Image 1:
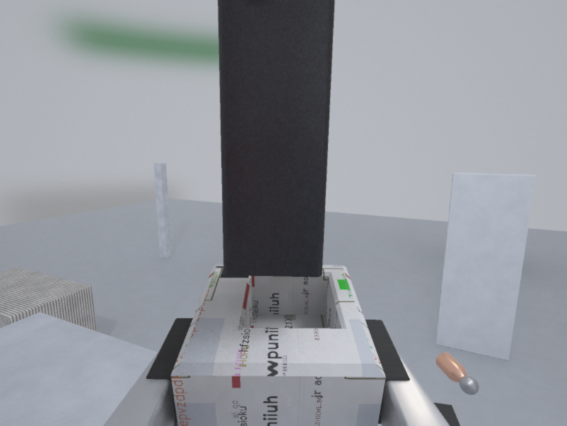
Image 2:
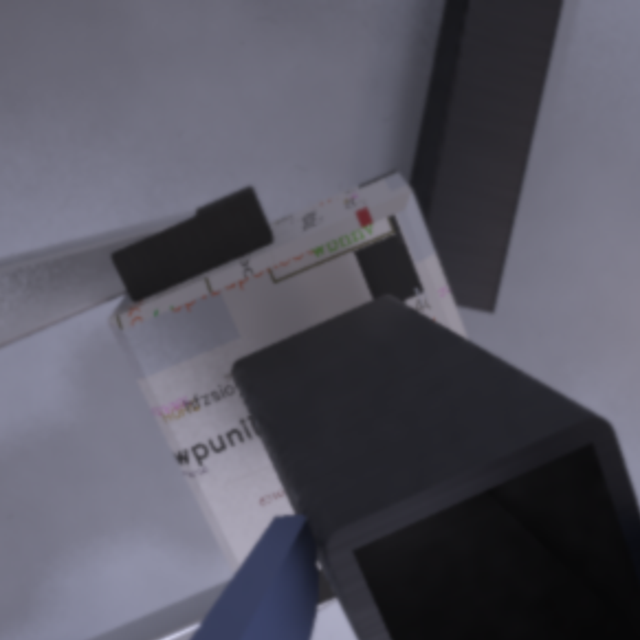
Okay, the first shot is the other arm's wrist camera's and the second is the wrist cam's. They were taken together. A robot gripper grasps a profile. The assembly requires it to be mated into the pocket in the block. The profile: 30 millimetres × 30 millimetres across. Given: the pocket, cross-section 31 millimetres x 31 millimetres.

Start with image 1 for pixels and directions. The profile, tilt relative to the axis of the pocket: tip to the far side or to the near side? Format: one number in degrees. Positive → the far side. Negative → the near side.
-9

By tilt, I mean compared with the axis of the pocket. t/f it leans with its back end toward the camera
false

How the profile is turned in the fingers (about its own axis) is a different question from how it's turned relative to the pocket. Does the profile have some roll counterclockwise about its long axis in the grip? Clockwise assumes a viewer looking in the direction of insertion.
Yes

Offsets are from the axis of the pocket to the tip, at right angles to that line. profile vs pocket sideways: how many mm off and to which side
6.1 mm, left

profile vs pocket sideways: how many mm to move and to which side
6.1 mm, right
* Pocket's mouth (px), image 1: (291, 296)
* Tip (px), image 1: (274, 258)
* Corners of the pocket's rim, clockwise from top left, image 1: (251, 272), (328, 273), (341, 326), (242, 325)
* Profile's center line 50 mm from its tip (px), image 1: (276, 105)
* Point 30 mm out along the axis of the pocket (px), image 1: (293, 217)
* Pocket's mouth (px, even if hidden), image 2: (353, 422)
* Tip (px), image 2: (345, 410)
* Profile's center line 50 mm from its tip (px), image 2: (408, 483)
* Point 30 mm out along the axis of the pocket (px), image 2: (359, 470)
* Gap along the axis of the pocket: 14.6 mm
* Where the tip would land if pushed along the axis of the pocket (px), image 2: (343, 390)
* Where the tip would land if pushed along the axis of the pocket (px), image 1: (274, 294)

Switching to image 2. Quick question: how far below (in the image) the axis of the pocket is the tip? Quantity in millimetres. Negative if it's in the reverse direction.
-5.9
